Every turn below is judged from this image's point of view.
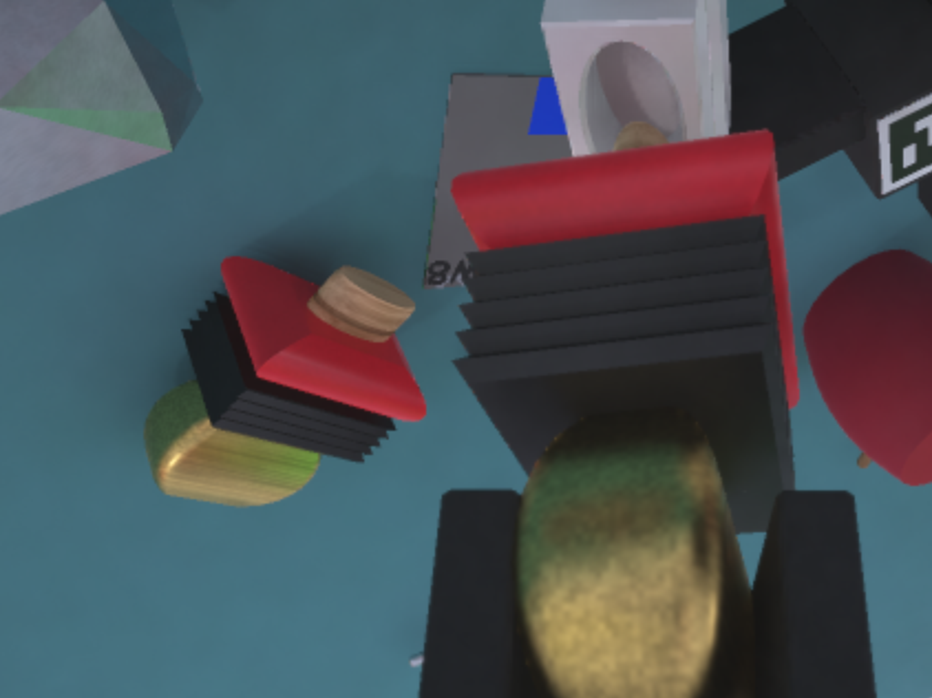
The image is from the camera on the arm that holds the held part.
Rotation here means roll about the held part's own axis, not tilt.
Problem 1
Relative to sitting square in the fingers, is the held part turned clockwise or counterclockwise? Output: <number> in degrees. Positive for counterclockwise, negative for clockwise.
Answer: +11
